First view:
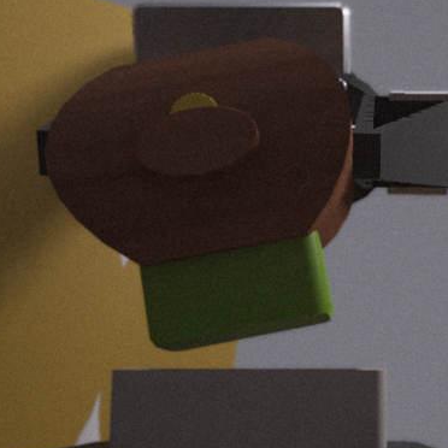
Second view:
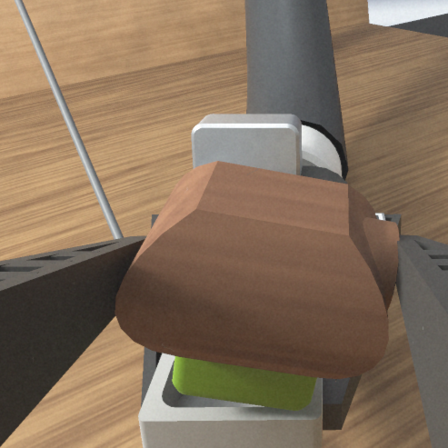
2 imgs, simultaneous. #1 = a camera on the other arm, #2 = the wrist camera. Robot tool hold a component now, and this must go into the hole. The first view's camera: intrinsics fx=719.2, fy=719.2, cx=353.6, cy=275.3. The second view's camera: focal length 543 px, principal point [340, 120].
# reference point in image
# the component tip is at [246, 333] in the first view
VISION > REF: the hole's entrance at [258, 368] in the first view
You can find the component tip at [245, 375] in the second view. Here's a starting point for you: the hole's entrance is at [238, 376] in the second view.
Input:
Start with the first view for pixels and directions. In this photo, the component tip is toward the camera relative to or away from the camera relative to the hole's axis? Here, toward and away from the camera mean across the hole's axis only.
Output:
Away

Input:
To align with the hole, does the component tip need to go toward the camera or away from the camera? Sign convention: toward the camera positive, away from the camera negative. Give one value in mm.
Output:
6.2

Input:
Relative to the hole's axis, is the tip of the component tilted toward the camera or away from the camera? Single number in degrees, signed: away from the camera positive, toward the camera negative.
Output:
-5

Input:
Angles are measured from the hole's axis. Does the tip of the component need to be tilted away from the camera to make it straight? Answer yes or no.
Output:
yes

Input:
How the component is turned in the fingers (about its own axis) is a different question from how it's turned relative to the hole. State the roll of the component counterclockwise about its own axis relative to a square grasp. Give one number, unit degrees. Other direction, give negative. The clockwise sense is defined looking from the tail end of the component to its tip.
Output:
0

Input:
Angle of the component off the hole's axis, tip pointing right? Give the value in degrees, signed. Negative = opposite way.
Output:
10

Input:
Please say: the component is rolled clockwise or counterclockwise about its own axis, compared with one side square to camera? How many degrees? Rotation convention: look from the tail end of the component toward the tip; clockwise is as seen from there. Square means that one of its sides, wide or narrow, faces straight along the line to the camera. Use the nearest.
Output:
Clockwise, 9°
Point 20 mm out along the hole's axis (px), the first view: [260, 245]
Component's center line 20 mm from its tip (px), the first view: [228, 220]
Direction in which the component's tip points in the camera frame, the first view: [0.19, 0.96, -0.18]
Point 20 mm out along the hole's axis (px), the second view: [233, 306]
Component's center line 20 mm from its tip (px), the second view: [258, 306]
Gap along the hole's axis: 5.9 mm
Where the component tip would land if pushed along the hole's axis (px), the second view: [246, 396]
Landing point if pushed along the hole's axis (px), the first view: [246, 368]
